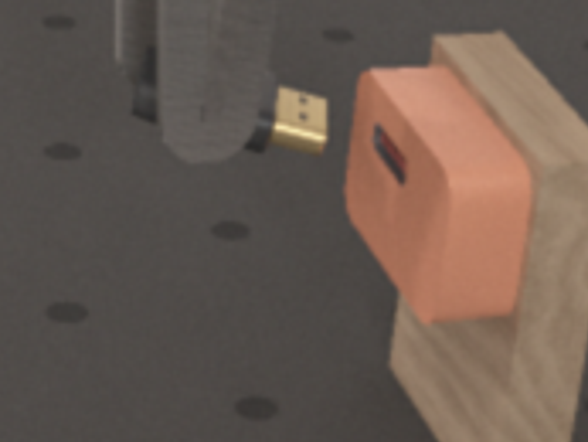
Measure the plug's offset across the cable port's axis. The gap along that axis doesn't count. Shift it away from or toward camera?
Toward
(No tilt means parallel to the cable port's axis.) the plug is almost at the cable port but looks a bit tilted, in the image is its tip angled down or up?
its tip is angled down.
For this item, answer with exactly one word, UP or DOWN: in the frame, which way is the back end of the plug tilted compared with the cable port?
UP
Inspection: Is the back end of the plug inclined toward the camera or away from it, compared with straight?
The back end is inclined 11° away from the camera.
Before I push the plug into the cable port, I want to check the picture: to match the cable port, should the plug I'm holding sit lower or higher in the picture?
lower
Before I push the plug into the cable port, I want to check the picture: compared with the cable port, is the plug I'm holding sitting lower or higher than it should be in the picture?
higher
